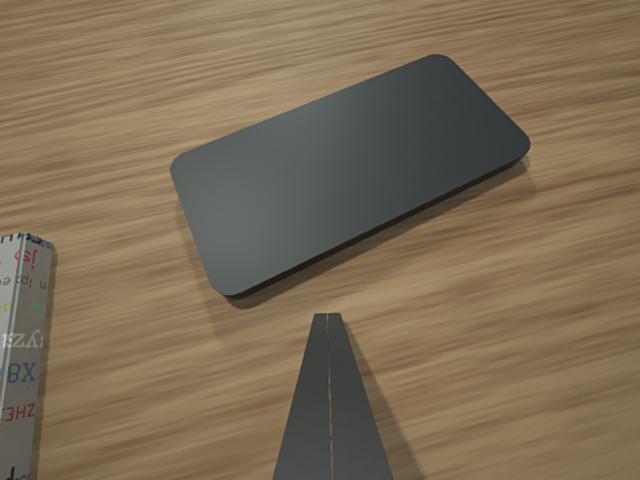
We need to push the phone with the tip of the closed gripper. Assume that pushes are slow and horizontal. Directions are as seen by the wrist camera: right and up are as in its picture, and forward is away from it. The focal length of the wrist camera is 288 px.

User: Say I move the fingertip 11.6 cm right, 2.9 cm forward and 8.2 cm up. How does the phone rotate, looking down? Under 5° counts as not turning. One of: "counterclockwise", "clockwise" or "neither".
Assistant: neither

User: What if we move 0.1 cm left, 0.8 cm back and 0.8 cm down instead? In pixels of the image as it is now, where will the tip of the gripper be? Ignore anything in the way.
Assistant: (324, 347)

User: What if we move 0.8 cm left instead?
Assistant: (305, 317)

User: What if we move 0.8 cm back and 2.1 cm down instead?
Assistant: (328, 382)
